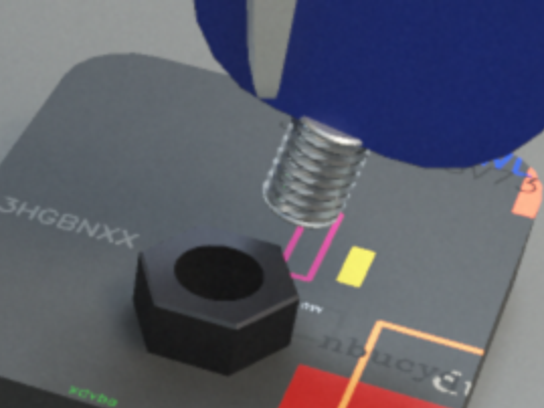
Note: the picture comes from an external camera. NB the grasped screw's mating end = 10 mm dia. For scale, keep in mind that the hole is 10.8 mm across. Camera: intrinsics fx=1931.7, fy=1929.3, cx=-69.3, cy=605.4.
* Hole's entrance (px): (219, 272)
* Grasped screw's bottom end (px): (299, 204)
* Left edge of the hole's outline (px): (174, 265)
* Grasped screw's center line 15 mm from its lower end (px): (346, 98)
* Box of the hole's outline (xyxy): [173, 244, 264, 301]
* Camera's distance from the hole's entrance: 23.6 cm
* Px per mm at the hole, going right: 8.5
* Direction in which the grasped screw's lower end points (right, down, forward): [-0.22, 0.65, 0.73]
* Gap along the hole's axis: 6 mm
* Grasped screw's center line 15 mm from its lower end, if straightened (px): (322, 95)
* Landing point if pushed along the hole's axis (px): (291, 243)
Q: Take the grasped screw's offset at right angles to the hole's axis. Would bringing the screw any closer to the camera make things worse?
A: No
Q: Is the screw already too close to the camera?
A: No
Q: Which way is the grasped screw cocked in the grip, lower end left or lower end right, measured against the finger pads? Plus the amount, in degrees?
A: 11° left
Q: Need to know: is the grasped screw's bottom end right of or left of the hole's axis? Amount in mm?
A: 8 mm right
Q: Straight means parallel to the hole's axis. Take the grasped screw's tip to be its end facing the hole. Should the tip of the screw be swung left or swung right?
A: It should be swung right.
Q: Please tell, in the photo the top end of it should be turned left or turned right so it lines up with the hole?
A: left
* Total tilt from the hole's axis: 11°
